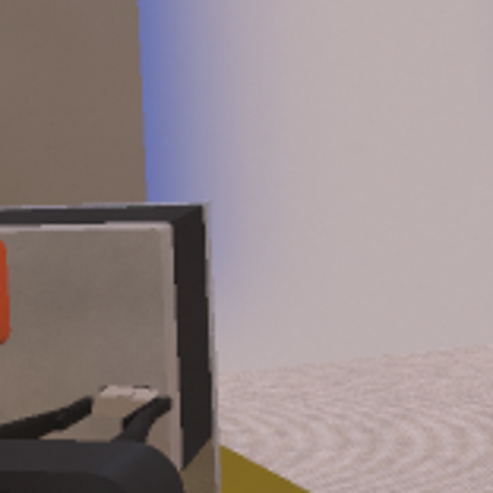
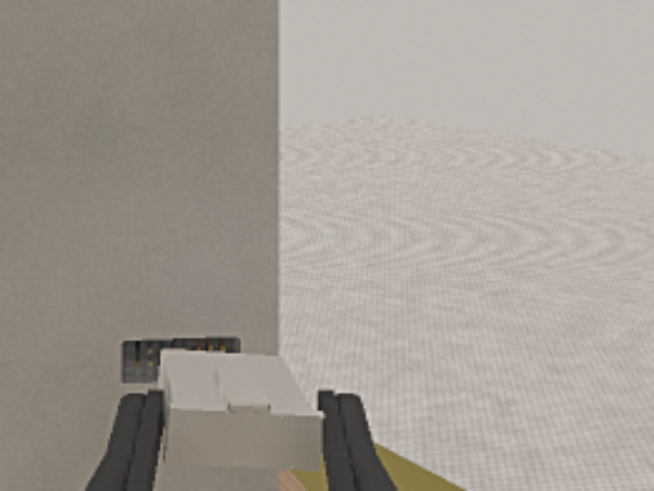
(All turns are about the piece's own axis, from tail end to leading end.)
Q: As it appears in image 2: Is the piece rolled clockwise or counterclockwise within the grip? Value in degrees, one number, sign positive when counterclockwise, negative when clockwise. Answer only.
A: -6
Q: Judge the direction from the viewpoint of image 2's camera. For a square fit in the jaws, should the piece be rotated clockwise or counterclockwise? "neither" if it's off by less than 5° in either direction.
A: counterclockwise
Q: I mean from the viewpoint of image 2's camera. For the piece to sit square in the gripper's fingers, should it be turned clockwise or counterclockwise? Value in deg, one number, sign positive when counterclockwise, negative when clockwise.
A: +6
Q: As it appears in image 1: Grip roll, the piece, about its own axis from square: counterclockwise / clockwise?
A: clockwise
